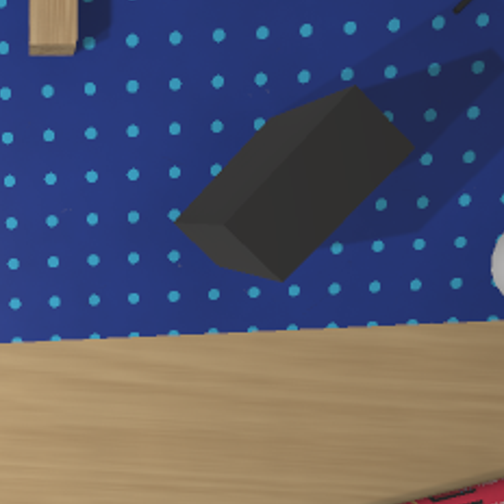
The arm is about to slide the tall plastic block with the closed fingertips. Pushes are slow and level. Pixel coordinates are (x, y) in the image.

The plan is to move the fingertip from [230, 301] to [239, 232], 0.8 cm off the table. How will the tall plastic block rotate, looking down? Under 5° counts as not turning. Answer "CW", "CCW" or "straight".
CW
